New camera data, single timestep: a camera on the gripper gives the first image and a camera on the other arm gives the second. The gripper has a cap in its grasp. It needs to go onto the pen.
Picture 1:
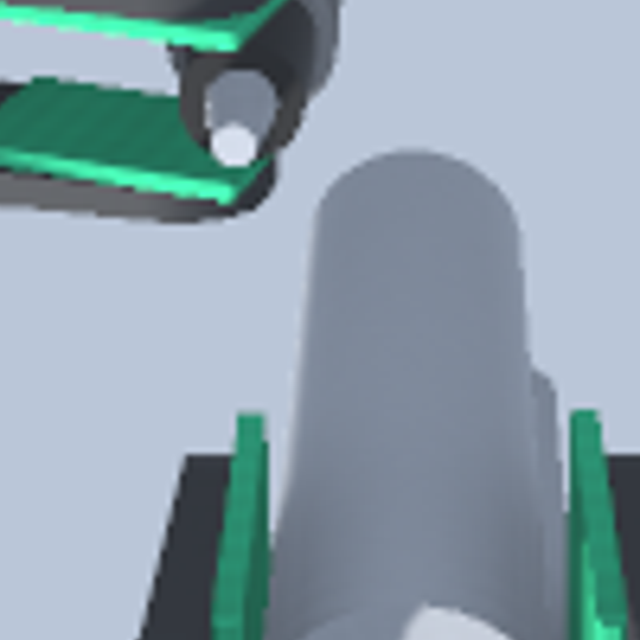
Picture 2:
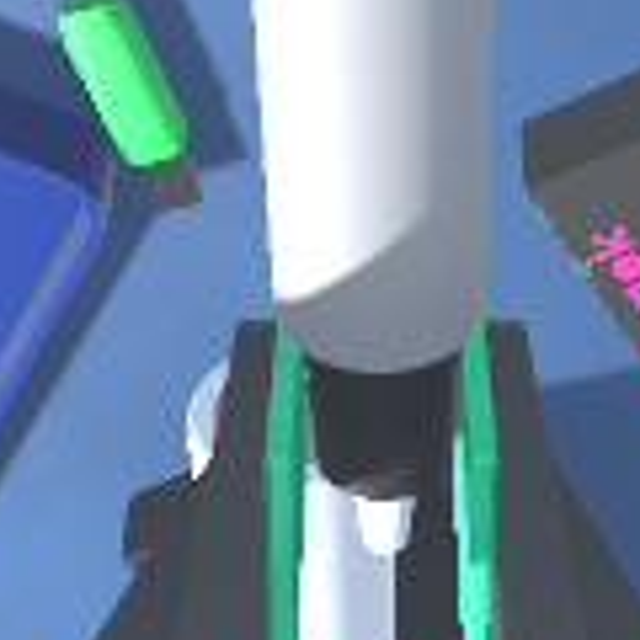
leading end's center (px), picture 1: (414, 249)
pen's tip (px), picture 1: (234, 146)
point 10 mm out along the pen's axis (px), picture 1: (224, 206)
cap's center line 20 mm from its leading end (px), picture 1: (411, 388)
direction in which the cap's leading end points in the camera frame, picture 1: [0.01, -0.49, 0.87]
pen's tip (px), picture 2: (385, 536)
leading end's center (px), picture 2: (289, 410)
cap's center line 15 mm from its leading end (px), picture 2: (298, 555)
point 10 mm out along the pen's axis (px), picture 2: (387, 634)
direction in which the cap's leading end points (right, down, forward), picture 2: [-0.01, -0.73, -0.69]
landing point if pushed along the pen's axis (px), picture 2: (289, 408)
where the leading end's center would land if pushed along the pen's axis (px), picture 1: (414, 248)
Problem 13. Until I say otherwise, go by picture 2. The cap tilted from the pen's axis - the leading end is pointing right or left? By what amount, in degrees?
0°
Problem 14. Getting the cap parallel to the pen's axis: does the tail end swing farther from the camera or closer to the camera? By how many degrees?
0°
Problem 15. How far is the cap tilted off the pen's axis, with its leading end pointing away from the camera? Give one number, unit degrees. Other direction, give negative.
0
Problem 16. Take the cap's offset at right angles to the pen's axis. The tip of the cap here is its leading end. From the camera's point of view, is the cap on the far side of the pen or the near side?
The far side
